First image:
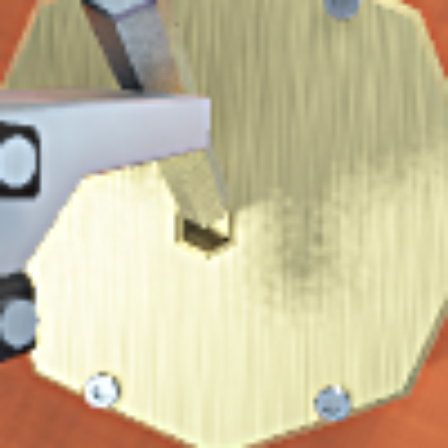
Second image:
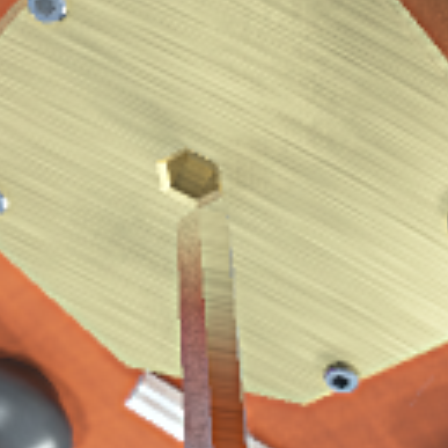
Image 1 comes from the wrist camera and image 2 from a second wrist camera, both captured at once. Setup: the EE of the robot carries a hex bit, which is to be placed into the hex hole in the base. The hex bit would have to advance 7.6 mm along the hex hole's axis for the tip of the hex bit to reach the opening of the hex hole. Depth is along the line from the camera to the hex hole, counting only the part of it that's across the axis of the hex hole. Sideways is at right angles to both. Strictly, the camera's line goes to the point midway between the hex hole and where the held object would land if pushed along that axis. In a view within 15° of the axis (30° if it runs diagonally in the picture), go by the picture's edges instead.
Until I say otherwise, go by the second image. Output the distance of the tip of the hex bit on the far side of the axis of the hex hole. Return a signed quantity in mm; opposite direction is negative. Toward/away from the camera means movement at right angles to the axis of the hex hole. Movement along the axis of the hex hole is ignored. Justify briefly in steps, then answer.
Tip at (203, 225), hex hole at (190, 179)
Gap along the axis ≈ 7.6 mm
Pushed straight in, it lands at (217, 199)
Its miss has a component of 4.4 px to the far side
Scale that way ≈ 4.83 px/mm
Offset = 4.4 / 4.83 = 0.9 mm
Answer: 0.9
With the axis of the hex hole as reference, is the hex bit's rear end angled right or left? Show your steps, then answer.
Tip at (203, 225)
30 mm back along its center line: (213, 385)
If it were straight, that would be at (136, 354)
The difference has a component of 83.2 px right
At about 7.43 px/mm, that's 83.2 / 7.43 = 11.2 mm
Its rear end leans asin(11.2 / 30) = 22° that way, so its tip points left
Answer: right
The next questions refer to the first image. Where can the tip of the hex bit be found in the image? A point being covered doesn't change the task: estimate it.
(204, 203)
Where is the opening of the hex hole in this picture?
(204, 228)
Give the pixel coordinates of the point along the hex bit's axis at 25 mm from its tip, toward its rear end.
(187, 160)
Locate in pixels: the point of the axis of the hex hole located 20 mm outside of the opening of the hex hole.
(186, 245)
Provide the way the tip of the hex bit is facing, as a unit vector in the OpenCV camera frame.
[-0.07, 0.43, 0.90]
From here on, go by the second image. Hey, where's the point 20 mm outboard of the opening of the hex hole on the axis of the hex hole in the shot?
(147, 251)
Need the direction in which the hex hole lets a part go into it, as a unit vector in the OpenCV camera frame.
[0.28, -0.70, 0.65]
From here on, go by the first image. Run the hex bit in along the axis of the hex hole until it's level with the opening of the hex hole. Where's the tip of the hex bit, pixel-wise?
(211, 198)
